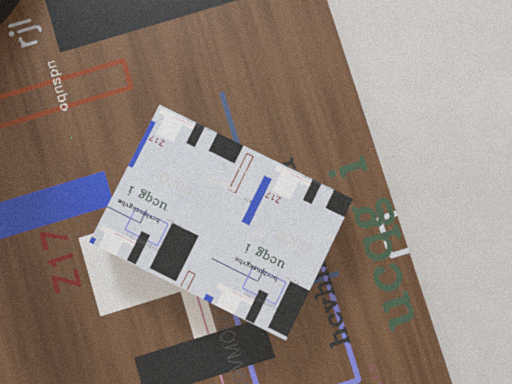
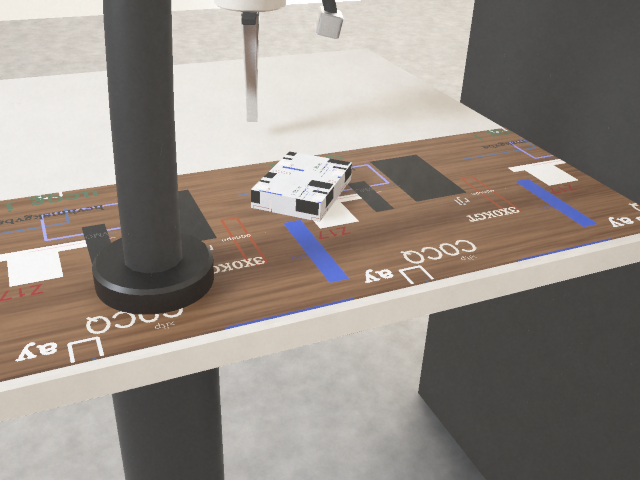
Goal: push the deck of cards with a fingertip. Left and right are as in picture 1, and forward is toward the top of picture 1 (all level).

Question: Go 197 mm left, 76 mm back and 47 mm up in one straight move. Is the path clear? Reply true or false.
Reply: true
